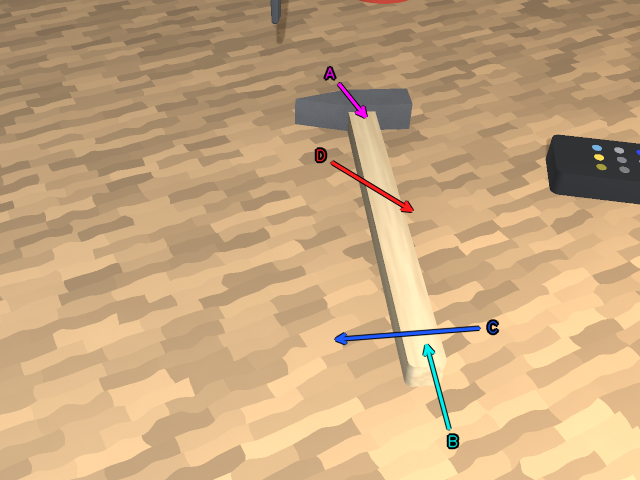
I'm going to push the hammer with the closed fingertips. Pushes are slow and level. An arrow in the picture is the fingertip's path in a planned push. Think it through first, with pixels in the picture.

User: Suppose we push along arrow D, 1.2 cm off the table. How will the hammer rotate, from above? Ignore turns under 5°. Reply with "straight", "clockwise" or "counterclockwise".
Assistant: Center of mass: (366, 124)
Path: (332, 162) to (410, 210)
Looking along the push, its line passes 5.6 cm right of the center of mass.
Pushing on the right turns it counterclockwise.
Answer: counterclockwise
